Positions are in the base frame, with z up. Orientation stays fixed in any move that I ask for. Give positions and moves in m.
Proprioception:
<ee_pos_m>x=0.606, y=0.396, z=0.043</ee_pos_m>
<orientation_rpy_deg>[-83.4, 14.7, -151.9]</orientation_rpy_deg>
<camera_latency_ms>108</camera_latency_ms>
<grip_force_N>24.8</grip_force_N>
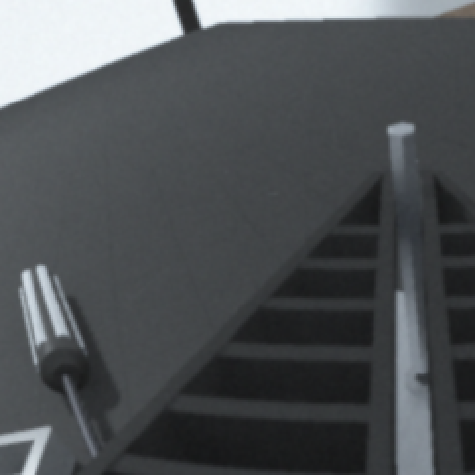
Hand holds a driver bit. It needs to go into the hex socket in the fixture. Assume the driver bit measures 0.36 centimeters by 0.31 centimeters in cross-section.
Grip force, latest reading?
24.8 N
